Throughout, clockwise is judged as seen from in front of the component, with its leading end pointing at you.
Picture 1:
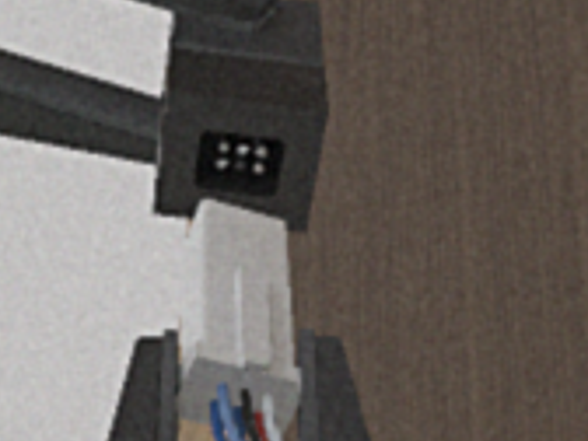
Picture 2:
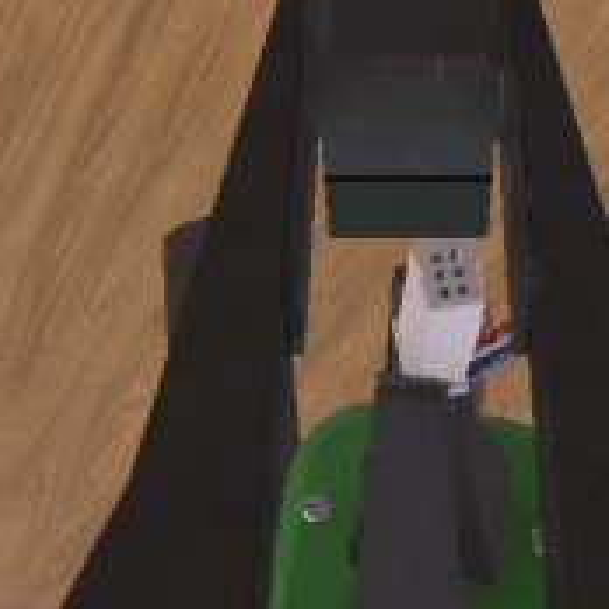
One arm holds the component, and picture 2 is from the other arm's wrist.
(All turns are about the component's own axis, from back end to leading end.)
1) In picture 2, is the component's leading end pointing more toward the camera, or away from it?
Toward
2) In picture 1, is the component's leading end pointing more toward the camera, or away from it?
Away
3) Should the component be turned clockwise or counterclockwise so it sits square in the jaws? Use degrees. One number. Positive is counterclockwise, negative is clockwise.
-20
